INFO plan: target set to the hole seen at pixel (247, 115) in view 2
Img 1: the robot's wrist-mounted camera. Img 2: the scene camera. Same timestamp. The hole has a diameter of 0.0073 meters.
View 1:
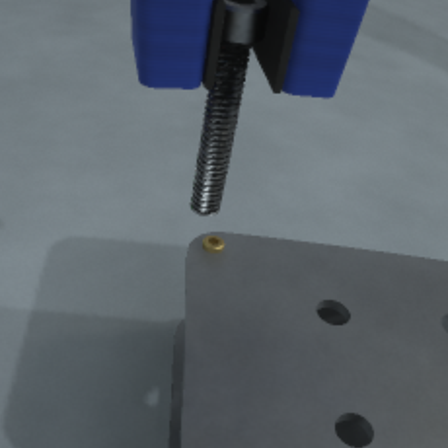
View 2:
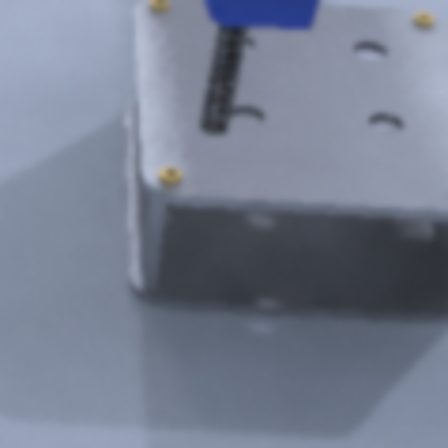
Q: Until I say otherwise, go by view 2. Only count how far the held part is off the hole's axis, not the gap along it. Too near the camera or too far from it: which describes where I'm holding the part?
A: Too near the camera.
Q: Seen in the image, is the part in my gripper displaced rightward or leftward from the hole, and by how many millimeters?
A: Leftward, 6 mm
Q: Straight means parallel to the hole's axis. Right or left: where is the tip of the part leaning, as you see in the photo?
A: left
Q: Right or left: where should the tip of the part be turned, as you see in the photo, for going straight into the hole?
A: right
